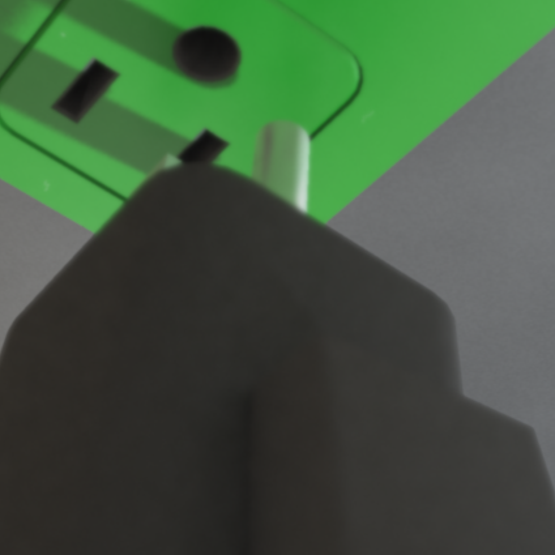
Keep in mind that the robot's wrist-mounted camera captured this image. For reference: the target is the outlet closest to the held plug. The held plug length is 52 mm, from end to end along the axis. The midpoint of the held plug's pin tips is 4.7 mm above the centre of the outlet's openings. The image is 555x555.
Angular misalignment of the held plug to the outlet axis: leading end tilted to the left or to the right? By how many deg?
1° left

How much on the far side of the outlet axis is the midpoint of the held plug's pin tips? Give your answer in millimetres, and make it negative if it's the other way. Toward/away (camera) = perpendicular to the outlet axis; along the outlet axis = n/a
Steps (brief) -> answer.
Leading end at (243, 176), outlet at (170, 93)
Gap along the axis ≈ 4.7 mm
Pushed straight in, it lands at (248, 143)
Its miss has a component of 34.7 px further from the camera
Scale that way ≈ 8.19 px/mm
Offset = 34.7 / 8.19 = 4.2 mm
So: 4.2

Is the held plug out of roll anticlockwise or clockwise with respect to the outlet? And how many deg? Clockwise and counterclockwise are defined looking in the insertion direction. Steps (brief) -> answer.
Across its leading end, its midline runs from (180, 137) to (304, 214)
Matched to the outlet, that would run from (180, 137) to (304, 214)
So it's rolled about 0°
So: 0°

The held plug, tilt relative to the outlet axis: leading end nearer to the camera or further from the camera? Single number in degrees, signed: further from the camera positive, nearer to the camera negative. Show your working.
If it were straight, the held plug would be seen about 42° from end-on
It's seen about 40° from end-on
Its back end leans 42 - 40 = 2° nearer to the camera, so its leading end points further from the camera
So: 2
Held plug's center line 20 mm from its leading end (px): (223, 345)
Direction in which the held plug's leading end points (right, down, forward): [0.09, -0.55, 0.83]
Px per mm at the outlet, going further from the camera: 8.4
